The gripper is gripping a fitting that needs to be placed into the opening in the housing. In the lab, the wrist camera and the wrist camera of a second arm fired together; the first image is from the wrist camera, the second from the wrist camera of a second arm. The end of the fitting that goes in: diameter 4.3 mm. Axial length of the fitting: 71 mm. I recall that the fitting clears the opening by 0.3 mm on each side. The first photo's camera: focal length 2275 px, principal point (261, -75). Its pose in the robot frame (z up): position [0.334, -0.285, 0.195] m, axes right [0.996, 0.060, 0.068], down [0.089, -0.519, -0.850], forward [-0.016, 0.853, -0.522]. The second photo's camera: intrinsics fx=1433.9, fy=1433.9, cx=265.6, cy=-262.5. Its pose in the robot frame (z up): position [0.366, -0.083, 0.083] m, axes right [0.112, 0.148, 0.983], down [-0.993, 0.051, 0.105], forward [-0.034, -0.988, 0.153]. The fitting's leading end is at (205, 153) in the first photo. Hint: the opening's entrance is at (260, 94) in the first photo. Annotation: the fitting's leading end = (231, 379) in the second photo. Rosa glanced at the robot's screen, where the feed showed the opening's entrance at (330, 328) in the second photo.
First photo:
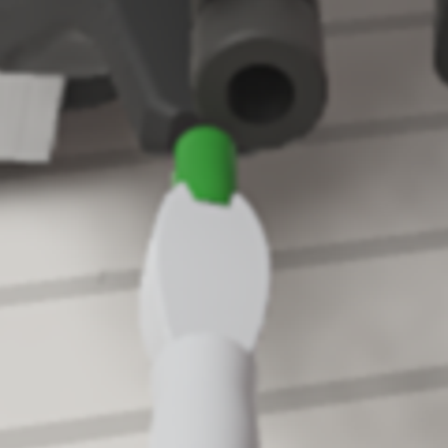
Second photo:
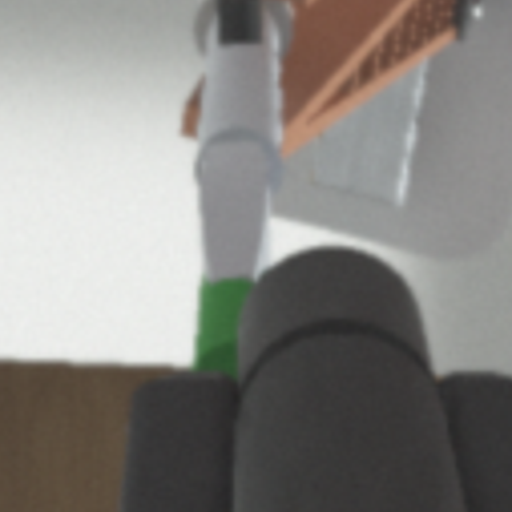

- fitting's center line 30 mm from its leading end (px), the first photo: (204, 406)
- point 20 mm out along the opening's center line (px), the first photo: (266, 246)
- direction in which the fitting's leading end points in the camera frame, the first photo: [-0.02, -0.40, 0.91]
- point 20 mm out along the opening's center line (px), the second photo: (315, 173)
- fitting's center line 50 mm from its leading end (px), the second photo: (242, 65)
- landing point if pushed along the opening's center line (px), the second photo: (231, 381)
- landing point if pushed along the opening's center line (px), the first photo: (205, 152)
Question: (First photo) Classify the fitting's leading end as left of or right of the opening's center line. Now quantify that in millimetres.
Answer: left, 3.9 mm
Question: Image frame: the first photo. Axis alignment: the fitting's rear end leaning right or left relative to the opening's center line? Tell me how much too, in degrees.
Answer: 0 degrees
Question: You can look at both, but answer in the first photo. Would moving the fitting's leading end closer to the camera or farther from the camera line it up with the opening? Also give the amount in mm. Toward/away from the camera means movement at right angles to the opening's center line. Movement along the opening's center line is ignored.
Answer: closer, 4.6 mm
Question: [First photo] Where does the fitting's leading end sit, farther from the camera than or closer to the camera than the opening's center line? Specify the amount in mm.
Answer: farther, 4.6 mm
